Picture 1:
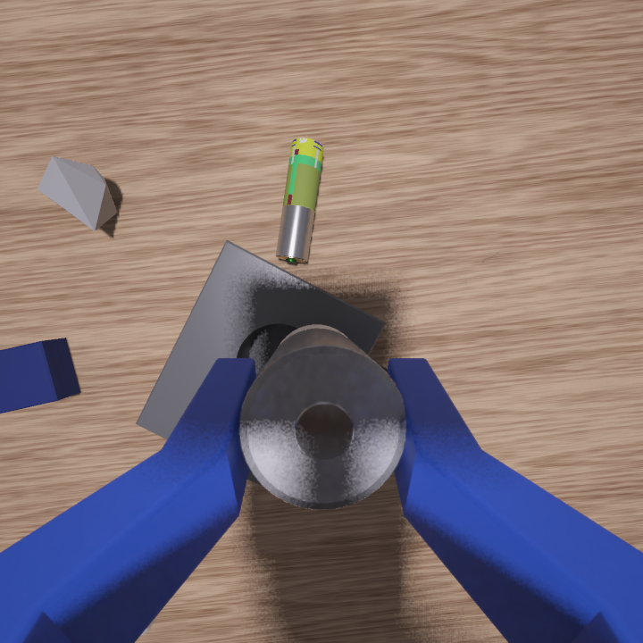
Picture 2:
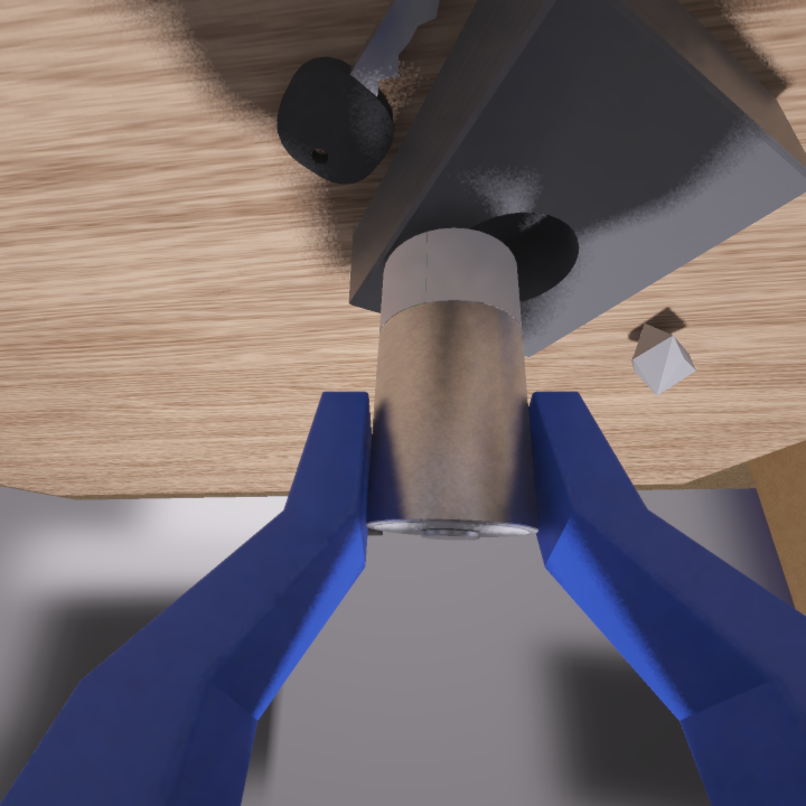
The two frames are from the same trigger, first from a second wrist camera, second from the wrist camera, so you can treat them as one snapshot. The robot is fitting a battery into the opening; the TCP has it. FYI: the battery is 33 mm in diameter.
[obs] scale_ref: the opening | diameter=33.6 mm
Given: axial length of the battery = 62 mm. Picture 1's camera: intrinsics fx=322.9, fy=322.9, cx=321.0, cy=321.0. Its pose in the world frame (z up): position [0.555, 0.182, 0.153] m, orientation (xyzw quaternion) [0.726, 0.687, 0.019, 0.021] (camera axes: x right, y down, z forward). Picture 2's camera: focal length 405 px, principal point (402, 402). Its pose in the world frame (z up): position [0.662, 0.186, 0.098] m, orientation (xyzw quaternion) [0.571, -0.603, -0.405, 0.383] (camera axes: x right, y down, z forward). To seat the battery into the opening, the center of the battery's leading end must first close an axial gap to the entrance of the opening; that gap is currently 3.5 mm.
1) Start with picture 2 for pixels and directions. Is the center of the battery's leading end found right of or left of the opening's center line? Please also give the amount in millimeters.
14.7 mm left

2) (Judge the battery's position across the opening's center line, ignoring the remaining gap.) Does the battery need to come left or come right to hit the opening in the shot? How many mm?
Right, 14.7 mm

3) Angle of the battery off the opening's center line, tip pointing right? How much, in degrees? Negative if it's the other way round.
2
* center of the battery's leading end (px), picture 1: (316, 367)
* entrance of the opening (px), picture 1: (278, 366)
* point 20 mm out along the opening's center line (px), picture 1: (270, 377)
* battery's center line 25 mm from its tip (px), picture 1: (318, 383)
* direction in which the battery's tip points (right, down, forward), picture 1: [-0.04, -0.06, 1.00]
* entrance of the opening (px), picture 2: (507, 265)
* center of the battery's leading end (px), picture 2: (449, 277)
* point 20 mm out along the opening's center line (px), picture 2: (516, 333)
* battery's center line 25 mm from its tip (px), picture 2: (449, 366)
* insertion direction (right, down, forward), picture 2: [0.00, -0.93, 0.38]
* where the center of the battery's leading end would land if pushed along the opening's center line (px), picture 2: (448, 266)
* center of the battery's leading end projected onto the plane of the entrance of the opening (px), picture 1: (316, 365)
